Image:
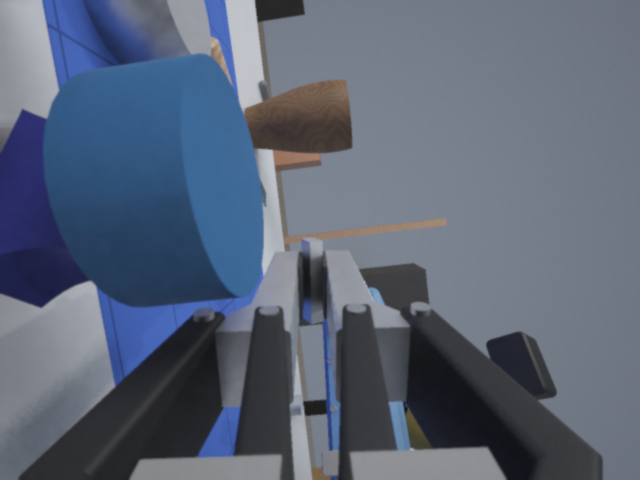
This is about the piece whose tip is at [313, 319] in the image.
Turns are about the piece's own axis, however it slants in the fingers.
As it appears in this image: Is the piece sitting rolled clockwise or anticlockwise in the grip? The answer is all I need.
anticlockwise

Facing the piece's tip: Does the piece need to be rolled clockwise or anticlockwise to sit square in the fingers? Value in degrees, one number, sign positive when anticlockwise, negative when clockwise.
+28

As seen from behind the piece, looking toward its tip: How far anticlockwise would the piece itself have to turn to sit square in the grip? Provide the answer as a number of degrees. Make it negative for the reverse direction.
-28

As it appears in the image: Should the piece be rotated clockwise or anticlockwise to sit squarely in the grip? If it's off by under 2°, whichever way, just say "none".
clockwise
